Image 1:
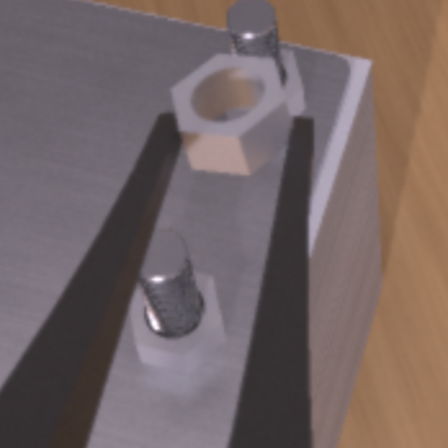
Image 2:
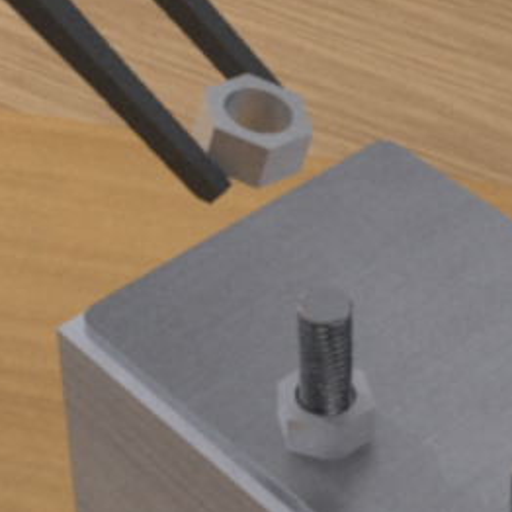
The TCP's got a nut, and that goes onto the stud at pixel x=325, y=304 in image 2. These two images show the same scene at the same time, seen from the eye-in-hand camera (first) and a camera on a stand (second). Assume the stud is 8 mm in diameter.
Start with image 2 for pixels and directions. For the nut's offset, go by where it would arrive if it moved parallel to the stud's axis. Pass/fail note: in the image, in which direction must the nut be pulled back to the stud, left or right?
Right

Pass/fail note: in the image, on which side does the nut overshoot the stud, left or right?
Left

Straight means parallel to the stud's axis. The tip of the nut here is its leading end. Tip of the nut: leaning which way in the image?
Left

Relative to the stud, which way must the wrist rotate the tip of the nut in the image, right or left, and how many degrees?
Right, 15 degrees

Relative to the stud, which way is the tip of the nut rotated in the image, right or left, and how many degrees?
Left, 15 degrees

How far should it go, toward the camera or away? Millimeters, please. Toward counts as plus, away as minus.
-10.5 mm

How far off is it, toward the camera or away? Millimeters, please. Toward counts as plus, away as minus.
+10.5 mm

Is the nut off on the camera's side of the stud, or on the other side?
the camera's side
